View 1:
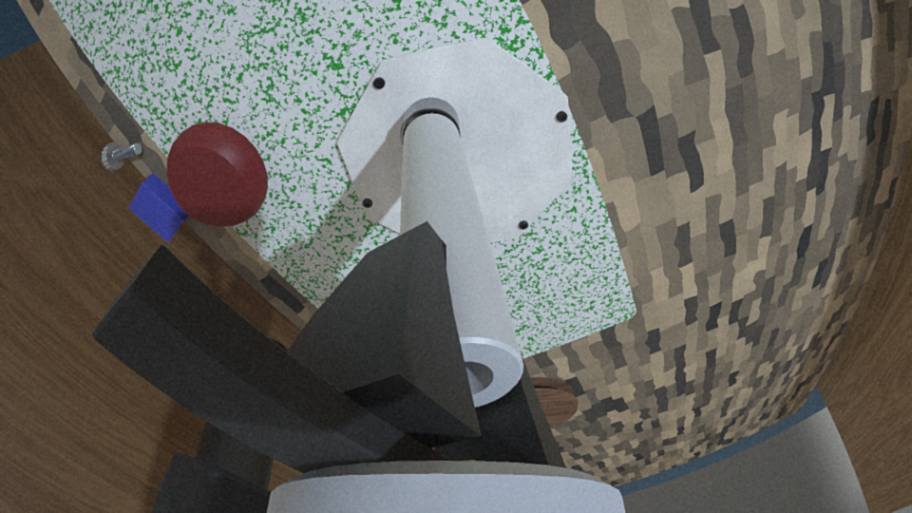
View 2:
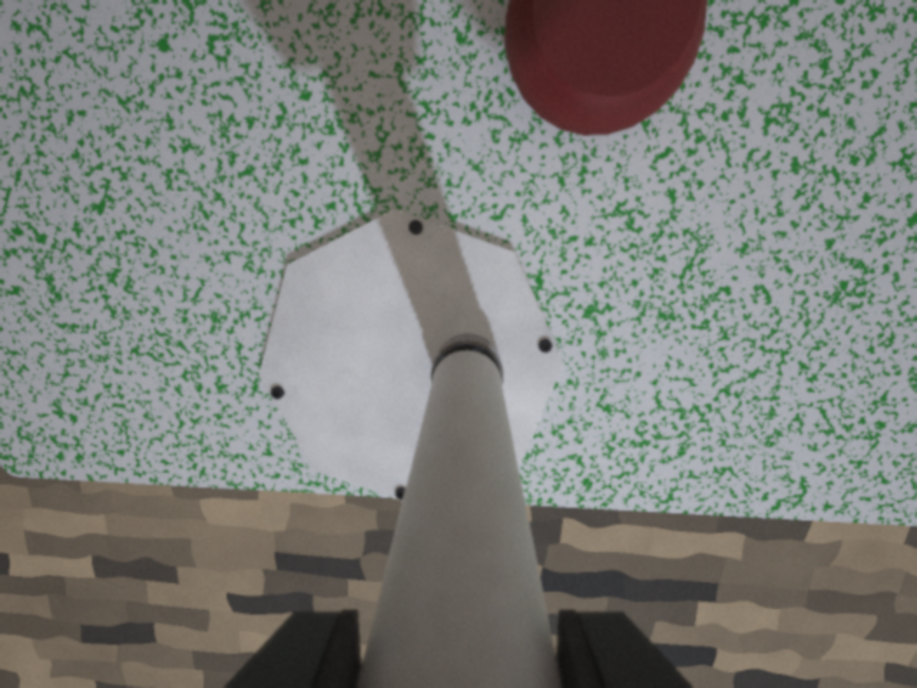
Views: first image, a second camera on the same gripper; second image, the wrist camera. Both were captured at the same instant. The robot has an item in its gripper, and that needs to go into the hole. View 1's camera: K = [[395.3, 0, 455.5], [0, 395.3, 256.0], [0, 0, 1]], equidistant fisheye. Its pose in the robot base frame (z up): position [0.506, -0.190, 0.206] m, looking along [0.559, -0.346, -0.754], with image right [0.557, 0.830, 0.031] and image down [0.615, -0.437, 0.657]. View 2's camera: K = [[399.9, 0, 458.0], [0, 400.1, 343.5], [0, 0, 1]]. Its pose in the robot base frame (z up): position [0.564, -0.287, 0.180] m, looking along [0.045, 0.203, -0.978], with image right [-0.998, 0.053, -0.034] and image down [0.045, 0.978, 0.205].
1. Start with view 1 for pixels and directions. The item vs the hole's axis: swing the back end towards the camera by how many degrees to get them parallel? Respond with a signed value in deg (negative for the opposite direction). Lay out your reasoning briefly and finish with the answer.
If it were straight, the item would be seen about 24° from end-on
It's seen about 22° from end-on
Its back end leans 24 - 22 = 2° closer to the camera, so its tip points farther from the camera
Answer: -2
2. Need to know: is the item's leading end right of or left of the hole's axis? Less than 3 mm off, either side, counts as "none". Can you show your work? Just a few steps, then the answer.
Tip at (431, 139), hole at (430, 135)
Gap along the axis ≈ 5.8 mm
Pushed straight in, it lands at (431, 135)
Its miss has a component of 1.6 px right
Scale that way ≈ 2.0 px/mm
Offset = 1.6 / 2.0 = 0.8 mm
Answer: none
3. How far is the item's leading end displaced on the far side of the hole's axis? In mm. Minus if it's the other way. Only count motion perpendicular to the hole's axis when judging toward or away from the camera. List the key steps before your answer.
View 1: tip at (431, 139), hole at (430, 135)
View 2: tip at (466, 383), hole at (467, 376)
Let g be the gap along the axis, d the offset away from view 1's camera, and s the offset to the right in view 1
s ≈ 0.8 mm
In view 1 it looks 1.9 mm out along the axis: 0.4 g + 0.92 d = 1.9
In view 2 it looks 2.6 mm out along the axis: 0.29 g - 0.53 d + 0.8 s = 2.6
Solving: g = 5.9 mm, d = -0.5 mm
Answer: -0.5
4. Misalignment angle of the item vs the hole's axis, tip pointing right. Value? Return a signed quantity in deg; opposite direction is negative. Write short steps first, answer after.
Tip at (431, 139)
50 mm back along its center line: (437, 188)
If it were straight, that would be at (428, 193)
The difference has a component of 8.3 px right
At about 2.64 px/mm, that's 8.3 / 2.64 = 3.1 mm
Its back end leans asin(3.1 / 50) = 4° that way, so its tip points left
Answer: -4
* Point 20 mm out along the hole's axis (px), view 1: (429, 153)
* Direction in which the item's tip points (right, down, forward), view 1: [-0.10, -0.62, 0.78]
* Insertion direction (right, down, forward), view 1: [-0.03, -0.66, 0.75]
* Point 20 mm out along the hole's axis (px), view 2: (466, 392)
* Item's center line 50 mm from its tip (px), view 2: (465, 451)
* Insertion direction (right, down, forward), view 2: [0.03, -0.21, 0.98]
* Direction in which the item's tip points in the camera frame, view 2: [0.03, -0.28, 0.96]
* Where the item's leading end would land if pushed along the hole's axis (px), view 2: (467, 379)
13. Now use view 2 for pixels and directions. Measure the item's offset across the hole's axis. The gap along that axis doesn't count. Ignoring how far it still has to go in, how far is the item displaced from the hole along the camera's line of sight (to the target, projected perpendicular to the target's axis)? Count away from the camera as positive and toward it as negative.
+0.9 mm
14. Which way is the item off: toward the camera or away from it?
Away from the camera, 0.9 mm.
